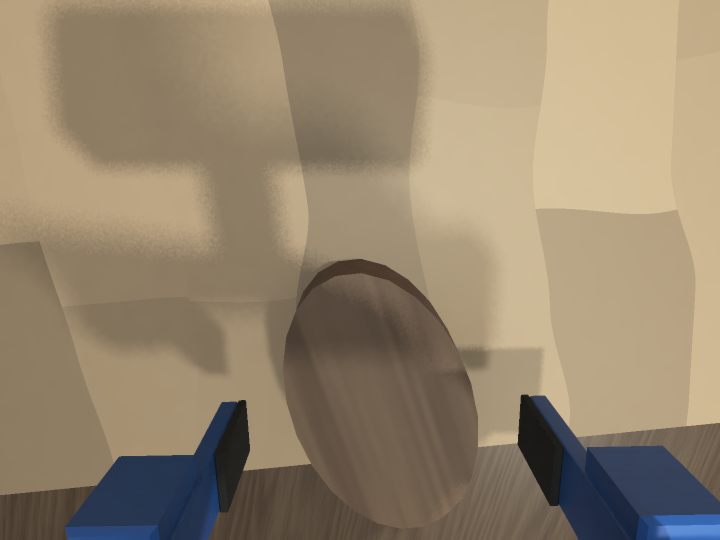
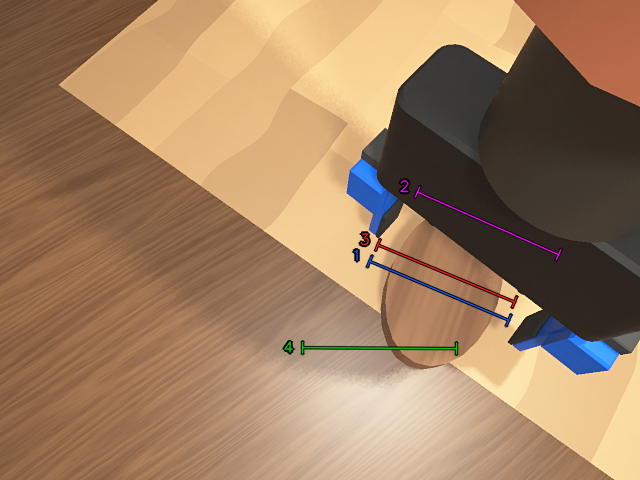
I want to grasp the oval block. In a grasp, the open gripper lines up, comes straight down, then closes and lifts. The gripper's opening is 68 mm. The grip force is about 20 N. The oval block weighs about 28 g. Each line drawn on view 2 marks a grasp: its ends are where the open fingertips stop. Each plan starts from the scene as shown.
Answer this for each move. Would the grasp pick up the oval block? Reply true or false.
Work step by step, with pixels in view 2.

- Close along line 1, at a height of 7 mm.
Open fingertips: (369, 261) and (508, 320)
Way in: clear.
The fingers overlap it by 9 mm from their tips.
Width at the pads: 48 mm
Once gripped, the pads press on it head-on.
Weight: about 28 g
Center of mass: (440, 286), 2 mm horizontally from the middle of where it's gripped
The pads can hold that.
Answer: true

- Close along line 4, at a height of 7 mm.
Open fingertips: (302, 347) and (456, 348)
Way in: a finger hits the oval block at (464, 330).
Answer: false

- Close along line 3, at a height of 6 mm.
Open fingertips: (377, 244) and (514, 302)
Way in: clear.
The fingers overlap it by 10 mm from their tips.
Width at the pads: 47 mm
Once gripped, the pads press on it about 5° from head-on.
Weight: about 28 g
Center of mass: (440, 286), 8 mm horizontally from the middle of where it's gripped
The pads can hold that.
Answer: true
